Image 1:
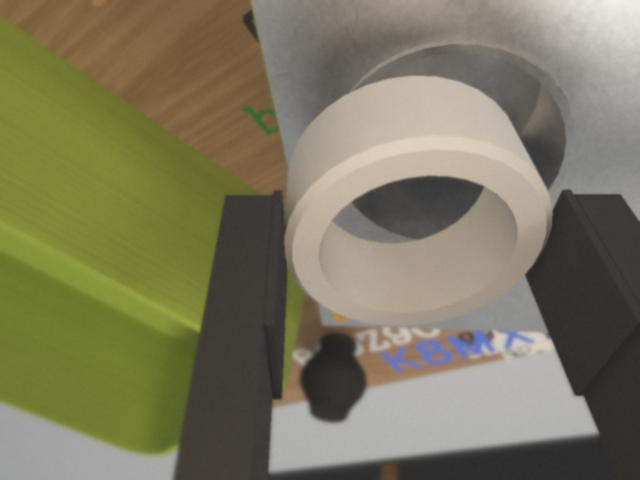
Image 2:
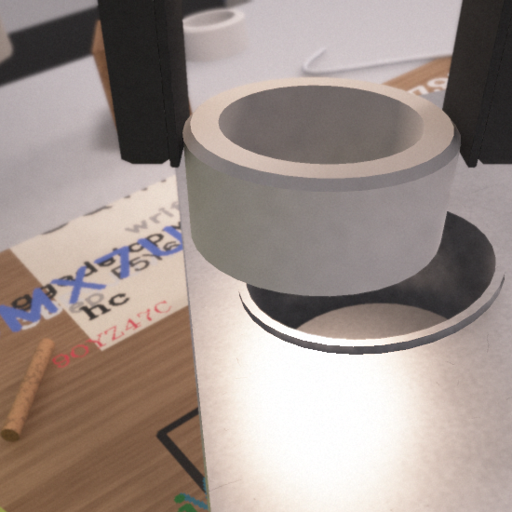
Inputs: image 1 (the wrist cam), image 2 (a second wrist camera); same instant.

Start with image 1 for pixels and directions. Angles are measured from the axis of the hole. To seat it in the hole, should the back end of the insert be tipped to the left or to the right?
left

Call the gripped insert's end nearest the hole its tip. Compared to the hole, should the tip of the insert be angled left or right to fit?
Right.

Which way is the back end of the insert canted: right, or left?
It's canted right.

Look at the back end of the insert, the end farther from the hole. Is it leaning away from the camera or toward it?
Away

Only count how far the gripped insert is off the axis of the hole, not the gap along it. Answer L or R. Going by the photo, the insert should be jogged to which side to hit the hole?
R

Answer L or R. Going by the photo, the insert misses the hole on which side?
L

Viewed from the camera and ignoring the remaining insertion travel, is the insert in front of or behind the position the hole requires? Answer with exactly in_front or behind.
in_front

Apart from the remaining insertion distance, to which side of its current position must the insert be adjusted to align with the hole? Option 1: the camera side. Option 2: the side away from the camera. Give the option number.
2

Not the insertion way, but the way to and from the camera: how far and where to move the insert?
2 mm farther from the camera
